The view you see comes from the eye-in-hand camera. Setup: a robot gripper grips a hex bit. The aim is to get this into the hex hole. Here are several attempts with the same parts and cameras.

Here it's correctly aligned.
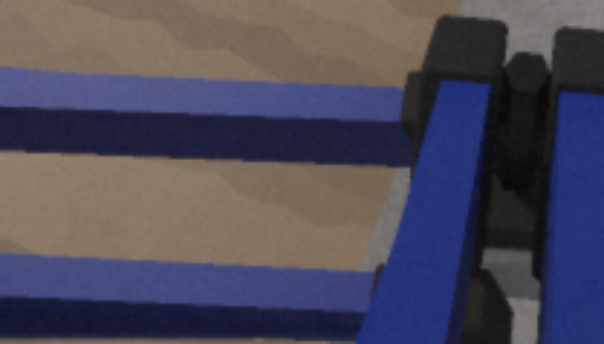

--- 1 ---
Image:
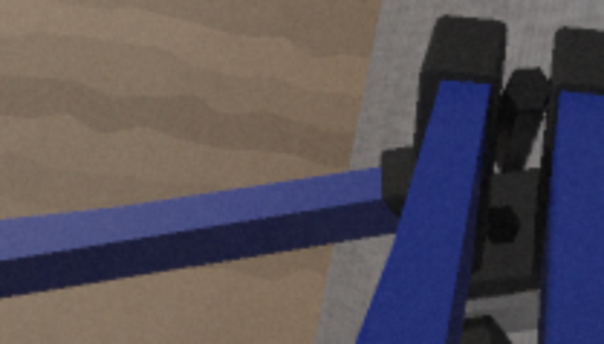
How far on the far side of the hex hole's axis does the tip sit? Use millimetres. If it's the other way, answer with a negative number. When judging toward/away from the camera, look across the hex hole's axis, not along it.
2
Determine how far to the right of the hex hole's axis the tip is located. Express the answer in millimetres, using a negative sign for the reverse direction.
0
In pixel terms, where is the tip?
[510, 153]
